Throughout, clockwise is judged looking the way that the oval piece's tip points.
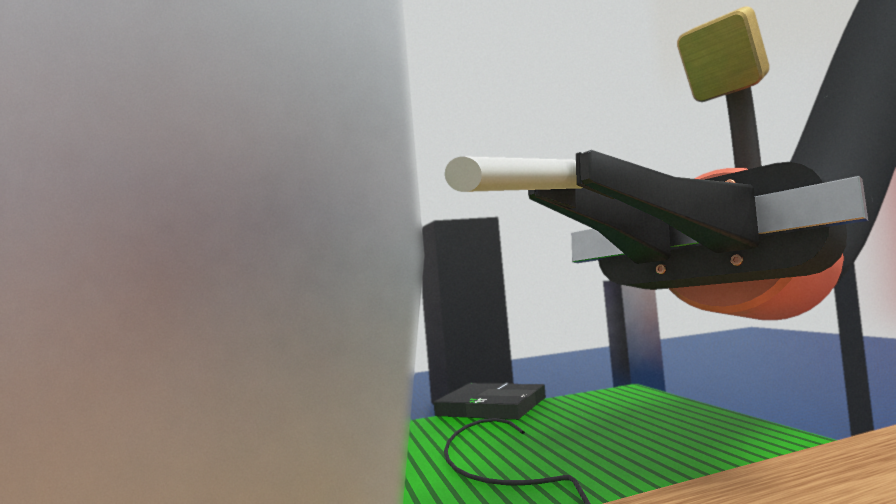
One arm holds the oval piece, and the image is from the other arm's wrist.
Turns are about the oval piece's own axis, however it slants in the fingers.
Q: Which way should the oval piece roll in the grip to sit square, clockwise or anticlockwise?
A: Clockwise
